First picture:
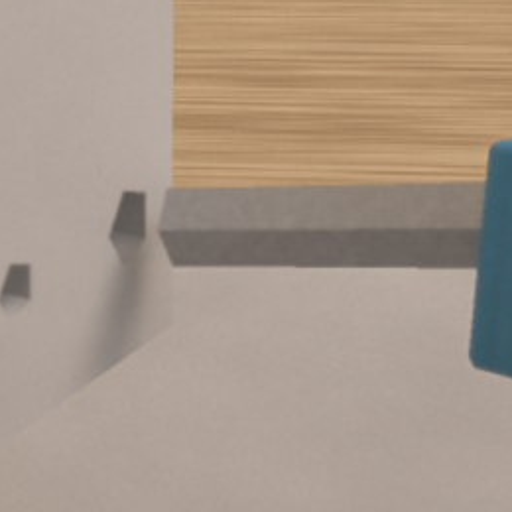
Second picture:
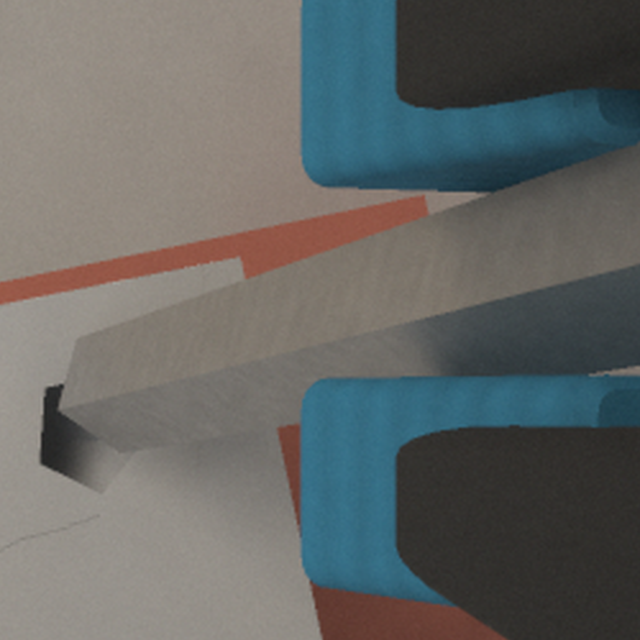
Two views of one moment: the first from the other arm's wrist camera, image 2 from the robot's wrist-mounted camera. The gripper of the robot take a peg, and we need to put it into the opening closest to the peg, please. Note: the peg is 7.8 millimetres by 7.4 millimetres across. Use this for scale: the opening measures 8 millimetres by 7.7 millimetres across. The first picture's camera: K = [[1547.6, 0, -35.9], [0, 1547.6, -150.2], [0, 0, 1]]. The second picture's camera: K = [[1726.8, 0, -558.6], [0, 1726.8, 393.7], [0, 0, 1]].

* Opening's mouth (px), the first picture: (129, 224)
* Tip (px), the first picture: (174, 226)
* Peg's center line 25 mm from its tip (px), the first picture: (416, 224)
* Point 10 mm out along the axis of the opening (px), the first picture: (217, 244)
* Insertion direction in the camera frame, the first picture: [-0.81, -0.06, 0.59]
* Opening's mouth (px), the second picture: (88, 431)
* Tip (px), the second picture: (117, 389)
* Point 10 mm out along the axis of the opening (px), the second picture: (186, 425)
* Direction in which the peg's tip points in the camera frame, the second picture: [-0.03, 0.10, 0.99]
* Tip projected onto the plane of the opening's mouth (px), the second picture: (81, 392)
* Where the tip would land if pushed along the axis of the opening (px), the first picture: (142, 218)
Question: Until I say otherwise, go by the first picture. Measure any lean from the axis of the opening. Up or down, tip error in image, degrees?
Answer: Down 12°
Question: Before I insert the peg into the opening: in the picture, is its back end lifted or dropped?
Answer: Lifted
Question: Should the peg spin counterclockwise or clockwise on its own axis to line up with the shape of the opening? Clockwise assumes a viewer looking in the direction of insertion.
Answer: Counterclockwise
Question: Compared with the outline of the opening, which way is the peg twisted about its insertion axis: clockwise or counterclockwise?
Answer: It's twisted clockwise.
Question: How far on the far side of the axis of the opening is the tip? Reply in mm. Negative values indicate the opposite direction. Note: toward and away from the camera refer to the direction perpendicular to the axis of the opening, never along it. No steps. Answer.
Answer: 2.4
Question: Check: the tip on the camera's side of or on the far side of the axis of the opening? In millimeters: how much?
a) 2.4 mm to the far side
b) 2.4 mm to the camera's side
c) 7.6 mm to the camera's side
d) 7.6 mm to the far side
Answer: a
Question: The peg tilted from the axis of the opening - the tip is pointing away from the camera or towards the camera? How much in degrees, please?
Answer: Towards, 1°
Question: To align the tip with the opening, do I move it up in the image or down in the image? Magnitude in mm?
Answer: Down, 0.9 mm
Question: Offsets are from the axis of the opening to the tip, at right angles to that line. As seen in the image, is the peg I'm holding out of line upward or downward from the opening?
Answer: upward
